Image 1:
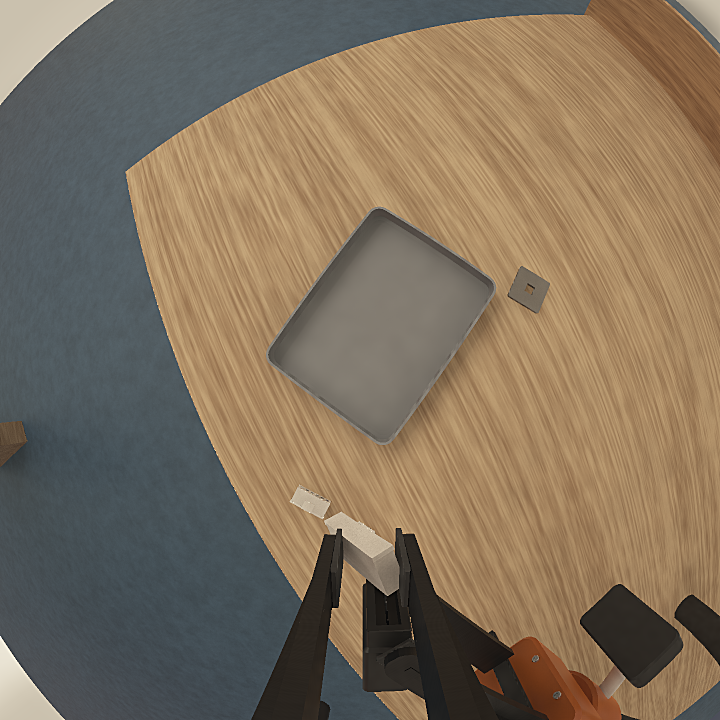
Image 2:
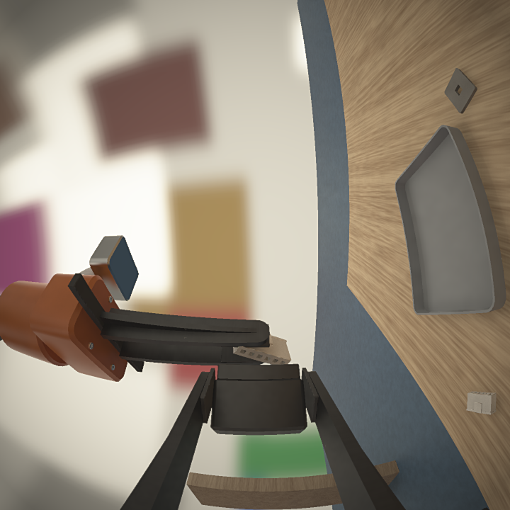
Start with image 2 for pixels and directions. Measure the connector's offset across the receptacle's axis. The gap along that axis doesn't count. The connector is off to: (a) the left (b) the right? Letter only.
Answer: b
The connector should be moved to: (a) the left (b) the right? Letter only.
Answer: a
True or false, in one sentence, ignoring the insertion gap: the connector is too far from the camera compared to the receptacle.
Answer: True, it is too far from the camera.
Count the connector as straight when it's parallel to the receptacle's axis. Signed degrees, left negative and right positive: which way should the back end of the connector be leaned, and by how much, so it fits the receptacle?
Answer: +7°
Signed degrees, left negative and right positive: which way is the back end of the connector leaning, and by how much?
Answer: -7°
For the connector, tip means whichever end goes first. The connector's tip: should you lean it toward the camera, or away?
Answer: away
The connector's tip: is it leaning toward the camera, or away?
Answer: toward
